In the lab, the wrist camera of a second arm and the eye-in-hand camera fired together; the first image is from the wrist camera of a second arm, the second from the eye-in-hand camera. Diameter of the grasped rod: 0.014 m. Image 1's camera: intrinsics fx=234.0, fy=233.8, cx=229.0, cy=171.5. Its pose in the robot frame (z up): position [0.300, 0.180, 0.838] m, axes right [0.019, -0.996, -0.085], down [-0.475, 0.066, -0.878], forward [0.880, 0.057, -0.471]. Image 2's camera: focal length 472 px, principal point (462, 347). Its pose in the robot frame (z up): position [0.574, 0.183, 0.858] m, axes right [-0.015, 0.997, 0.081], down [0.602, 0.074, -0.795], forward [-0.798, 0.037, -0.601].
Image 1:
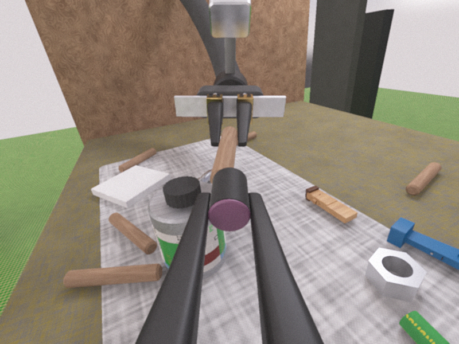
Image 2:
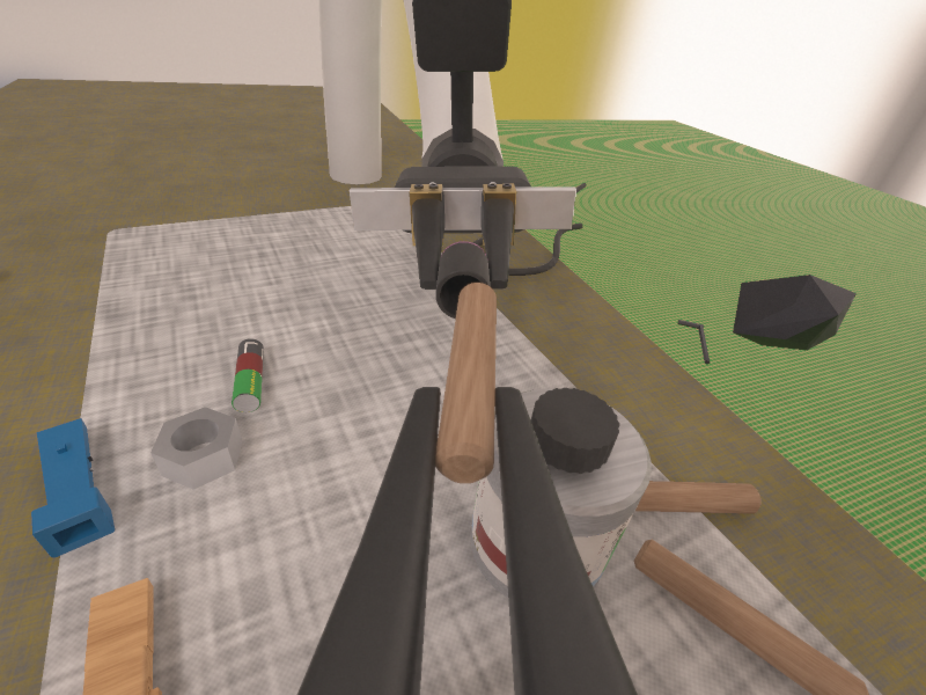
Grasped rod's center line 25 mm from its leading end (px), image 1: (224, 162)
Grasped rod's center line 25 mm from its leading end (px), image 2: (474, 334)
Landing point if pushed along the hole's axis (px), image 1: (220, 181)
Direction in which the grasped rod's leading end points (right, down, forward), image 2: [0.07, -0.58, 0.81]
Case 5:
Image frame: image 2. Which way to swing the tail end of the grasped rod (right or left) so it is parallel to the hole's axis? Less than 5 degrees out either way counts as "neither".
neither
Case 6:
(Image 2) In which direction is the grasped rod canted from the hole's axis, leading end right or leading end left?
Right
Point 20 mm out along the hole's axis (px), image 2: (462, 323)
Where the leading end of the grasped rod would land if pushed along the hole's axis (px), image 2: (477, 296)
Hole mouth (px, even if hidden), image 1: (229, 181)
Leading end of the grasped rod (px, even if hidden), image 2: (477, 296)
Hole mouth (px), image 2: (463, 296)
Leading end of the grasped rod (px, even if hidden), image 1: (220, 181)
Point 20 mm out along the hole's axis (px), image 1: (230, 164)
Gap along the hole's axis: 0.5 mm
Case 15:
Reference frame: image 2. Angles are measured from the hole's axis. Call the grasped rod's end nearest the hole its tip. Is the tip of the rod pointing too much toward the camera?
Yes
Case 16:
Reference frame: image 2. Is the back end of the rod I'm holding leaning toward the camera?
No.
